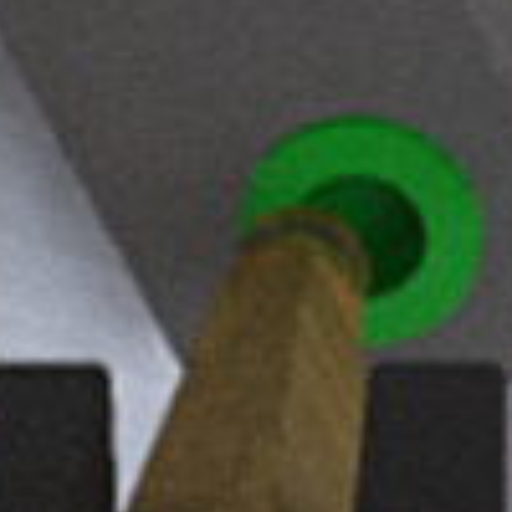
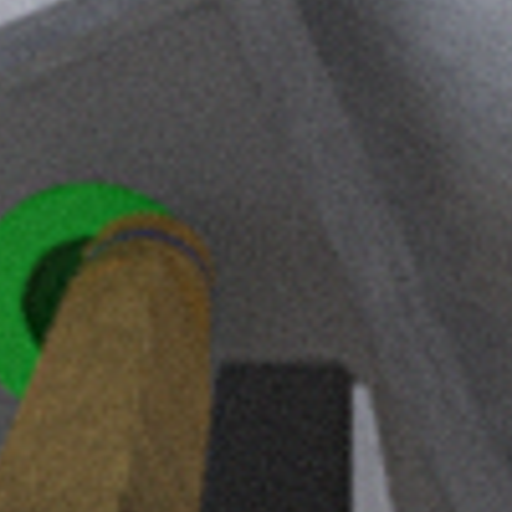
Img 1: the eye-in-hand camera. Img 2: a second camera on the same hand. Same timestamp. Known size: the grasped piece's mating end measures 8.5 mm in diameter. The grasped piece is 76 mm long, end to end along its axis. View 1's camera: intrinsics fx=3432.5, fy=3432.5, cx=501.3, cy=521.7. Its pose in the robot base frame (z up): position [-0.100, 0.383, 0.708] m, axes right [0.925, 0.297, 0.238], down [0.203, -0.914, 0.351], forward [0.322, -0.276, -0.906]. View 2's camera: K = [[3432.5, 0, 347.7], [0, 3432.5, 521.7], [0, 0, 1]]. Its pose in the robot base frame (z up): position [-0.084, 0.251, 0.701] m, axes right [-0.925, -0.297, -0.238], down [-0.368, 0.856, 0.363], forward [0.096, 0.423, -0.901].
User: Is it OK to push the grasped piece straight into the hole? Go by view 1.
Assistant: Not yet. Swing the grasped piece's tail end 2 deg left and 9 deg to the far side, pivoting on its tip. Shift the grasped piece 3.0 mm right and 3.0 mm to the near side. Then push it straight in.
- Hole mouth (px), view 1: (358, 237)
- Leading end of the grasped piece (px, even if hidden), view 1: (299, 268)
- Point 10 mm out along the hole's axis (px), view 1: (339, 305)
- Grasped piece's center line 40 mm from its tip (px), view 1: (258, 494)
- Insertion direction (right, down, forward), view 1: [0.08, -0.49, 0.87]
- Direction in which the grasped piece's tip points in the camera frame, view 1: [0.00, -0.37, 0.93]
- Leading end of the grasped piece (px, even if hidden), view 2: (148, 274)
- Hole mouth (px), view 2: (89, 304)
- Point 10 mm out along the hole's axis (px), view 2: (91, 331)
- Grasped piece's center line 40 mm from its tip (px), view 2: (107, 501)
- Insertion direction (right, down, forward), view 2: [-0.08, -0.23, 0.97]
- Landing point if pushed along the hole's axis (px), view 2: (147, 272)
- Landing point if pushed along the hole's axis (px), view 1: (301, 263)
